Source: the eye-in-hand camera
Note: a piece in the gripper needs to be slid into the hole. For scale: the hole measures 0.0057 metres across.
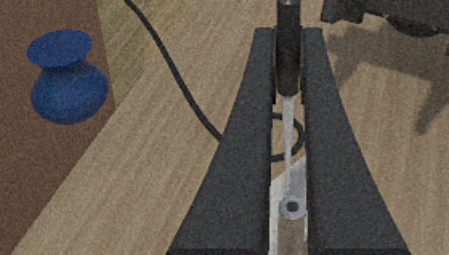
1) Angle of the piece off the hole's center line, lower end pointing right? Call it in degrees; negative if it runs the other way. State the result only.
2
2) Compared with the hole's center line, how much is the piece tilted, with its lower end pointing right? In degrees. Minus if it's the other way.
2
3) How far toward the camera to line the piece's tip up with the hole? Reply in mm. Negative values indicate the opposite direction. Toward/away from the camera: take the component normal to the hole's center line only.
1.7
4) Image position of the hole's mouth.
(292, 206)
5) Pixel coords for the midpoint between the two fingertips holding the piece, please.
(288, 44)
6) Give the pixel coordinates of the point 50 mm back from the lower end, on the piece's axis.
(288, 99)
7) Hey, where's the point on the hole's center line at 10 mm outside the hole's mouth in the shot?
(293, 191)
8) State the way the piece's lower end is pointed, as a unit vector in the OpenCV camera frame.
[0.00, 0.84, 0.55]
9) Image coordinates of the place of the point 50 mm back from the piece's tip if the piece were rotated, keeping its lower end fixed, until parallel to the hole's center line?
(291, 99)
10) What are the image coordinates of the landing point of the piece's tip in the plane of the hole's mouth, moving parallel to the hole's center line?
(286, 202)
